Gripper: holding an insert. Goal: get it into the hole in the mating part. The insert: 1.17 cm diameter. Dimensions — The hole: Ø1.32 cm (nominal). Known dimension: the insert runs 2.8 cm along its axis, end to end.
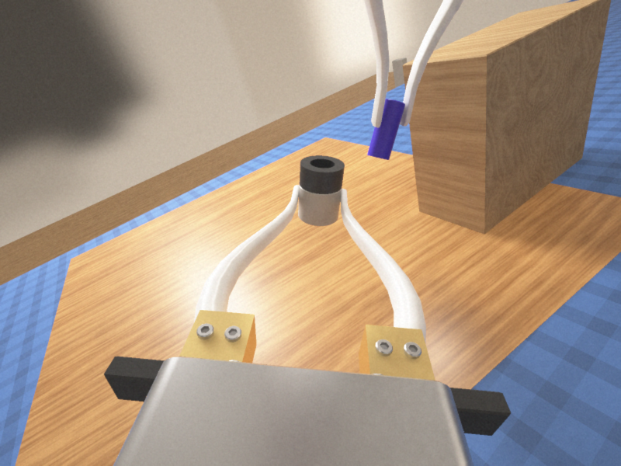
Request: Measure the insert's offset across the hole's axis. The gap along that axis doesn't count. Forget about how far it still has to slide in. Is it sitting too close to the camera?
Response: No

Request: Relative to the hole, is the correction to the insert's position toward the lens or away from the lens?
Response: Toward the lens

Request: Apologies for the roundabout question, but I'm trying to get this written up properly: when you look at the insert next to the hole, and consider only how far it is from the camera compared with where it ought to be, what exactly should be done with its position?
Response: Move it closer to the camera

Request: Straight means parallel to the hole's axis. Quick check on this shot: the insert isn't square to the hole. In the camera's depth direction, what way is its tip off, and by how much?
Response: Toward the camera, 17°

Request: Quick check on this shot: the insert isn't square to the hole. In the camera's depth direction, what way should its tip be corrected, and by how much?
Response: Away from the camera, 17°

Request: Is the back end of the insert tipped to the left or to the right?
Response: right

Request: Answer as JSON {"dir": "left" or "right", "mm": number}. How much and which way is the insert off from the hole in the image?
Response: {"dir": "right", "mm": 28.5}

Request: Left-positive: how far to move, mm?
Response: 28.5 mm

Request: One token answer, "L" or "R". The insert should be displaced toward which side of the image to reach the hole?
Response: L
